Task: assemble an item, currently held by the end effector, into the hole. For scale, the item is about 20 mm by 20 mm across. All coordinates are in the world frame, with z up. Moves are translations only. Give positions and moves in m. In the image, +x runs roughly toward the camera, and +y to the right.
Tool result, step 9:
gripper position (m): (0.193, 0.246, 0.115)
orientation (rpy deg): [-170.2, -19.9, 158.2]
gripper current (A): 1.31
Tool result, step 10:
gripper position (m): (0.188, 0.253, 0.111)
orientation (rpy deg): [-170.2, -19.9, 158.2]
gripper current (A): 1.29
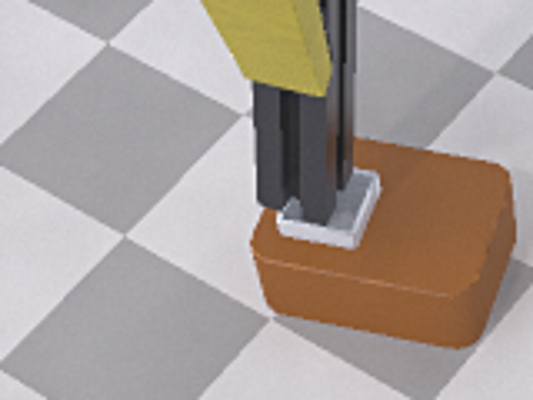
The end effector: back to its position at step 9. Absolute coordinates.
(0.193, 0.246, 0.115)

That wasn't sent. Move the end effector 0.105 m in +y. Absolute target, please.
(0.188, 0.358, 0.111)

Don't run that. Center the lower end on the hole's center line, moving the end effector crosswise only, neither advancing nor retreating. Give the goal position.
(0.185, 0.258, 0.111)
